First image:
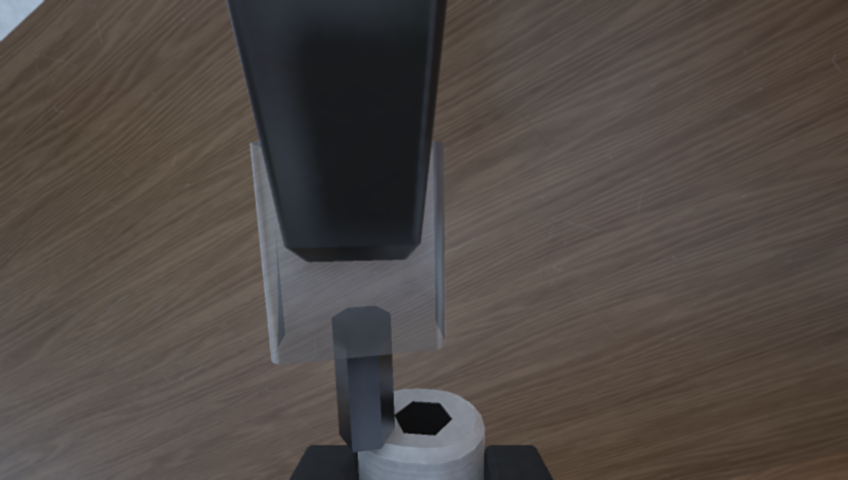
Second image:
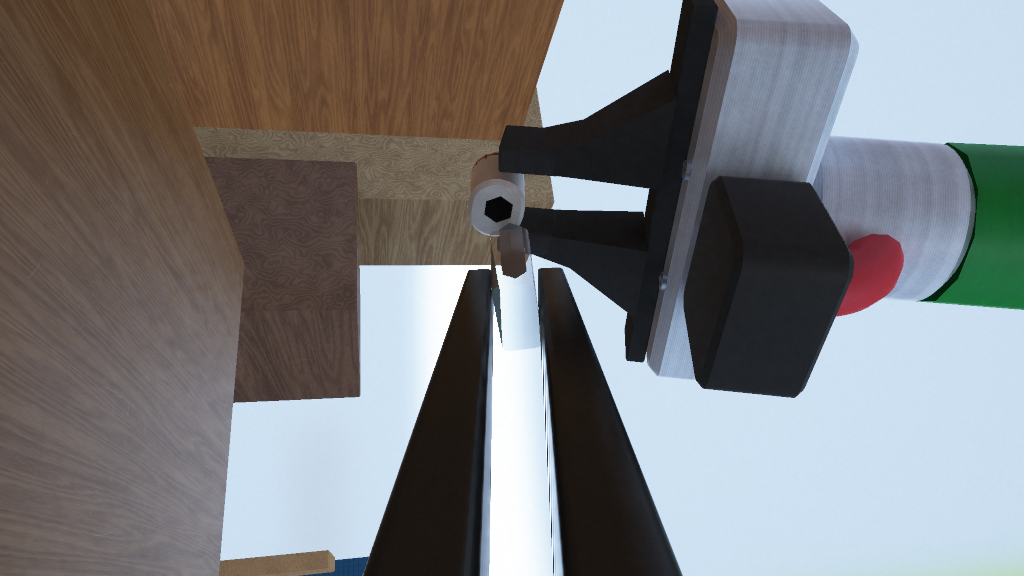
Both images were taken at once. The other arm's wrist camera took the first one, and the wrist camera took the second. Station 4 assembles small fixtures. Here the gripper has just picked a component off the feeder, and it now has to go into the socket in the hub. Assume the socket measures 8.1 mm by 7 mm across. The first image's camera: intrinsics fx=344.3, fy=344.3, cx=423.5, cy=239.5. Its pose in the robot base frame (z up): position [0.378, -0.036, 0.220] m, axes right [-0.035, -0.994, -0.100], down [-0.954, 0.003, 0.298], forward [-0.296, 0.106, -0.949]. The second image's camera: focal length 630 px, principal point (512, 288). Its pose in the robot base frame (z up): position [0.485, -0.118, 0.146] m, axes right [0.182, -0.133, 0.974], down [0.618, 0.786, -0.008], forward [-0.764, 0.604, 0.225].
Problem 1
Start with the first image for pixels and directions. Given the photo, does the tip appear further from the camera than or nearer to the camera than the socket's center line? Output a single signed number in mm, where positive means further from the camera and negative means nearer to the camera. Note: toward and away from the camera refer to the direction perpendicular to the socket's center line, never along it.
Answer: -2.9
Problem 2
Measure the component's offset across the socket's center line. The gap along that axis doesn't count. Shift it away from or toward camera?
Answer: Away
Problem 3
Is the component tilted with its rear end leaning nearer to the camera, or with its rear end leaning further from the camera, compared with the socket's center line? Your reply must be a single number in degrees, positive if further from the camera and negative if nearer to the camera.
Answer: -2.0
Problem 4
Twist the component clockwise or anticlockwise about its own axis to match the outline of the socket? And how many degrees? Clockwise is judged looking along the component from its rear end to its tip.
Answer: Clockwise, 16.5 degrees
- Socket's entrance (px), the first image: (422, 417)
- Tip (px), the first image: (367, 433)
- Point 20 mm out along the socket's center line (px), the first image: (420, 279)
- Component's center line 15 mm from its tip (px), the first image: (361, 325)
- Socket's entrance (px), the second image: (498, 209)
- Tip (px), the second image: (511, 233)
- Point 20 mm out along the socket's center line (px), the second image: (497, 251)
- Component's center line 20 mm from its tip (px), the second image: (514, 276)
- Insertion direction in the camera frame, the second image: [-0.01, -0.61, 0.79]
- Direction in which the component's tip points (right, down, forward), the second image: [-0.04, -0.61, 0.79]
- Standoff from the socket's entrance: 0.3 mm
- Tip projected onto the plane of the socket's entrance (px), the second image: (511, 232)
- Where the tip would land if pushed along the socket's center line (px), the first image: (367, 435)
